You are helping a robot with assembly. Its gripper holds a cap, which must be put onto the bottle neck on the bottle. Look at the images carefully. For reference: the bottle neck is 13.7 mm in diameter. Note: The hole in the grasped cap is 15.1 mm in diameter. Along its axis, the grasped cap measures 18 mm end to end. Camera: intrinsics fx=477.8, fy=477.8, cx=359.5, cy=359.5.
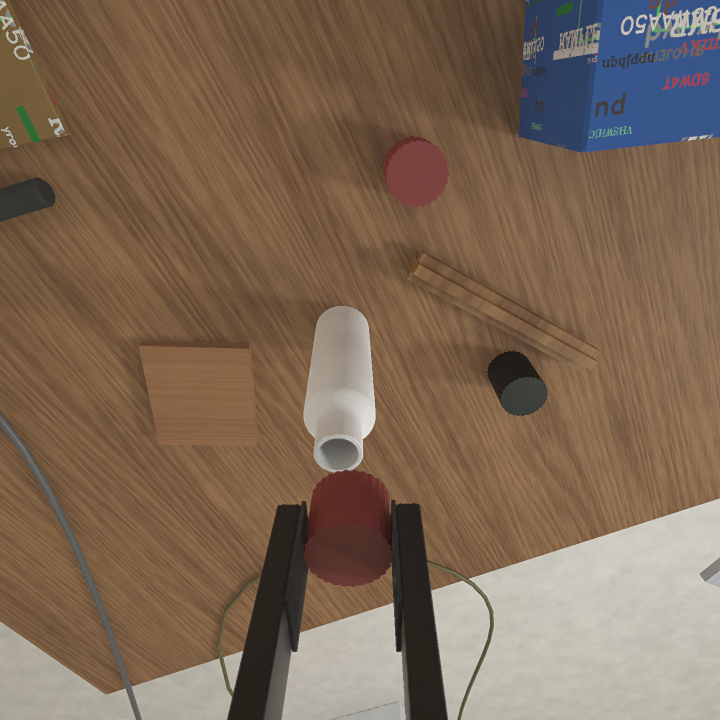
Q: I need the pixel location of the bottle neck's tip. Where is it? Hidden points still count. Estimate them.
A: [338, 454]
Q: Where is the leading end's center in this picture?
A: [350, 500]
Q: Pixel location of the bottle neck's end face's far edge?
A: [338, 473]
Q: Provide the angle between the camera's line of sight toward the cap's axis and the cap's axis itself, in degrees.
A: 43.3°
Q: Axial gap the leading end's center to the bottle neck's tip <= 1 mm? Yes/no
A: No
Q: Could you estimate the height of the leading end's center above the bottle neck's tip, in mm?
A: 11.7 mm
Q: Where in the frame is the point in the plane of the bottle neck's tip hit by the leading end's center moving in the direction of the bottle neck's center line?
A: [350, 469]
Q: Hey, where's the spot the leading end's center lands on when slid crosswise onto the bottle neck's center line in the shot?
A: [337, 484]
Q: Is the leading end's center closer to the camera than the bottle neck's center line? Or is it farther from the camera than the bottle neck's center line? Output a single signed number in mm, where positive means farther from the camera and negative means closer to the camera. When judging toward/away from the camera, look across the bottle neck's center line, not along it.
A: 5.3
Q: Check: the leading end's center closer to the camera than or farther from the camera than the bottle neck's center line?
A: Farther
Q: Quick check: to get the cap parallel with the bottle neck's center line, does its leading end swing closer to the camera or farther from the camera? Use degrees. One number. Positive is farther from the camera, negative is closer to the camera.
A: -2.2
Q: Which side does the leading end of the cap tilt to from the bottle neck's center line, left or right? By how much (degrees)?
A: Right, 2.1°
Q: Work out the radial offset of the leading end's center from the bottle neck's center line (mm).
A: 6.4 mm
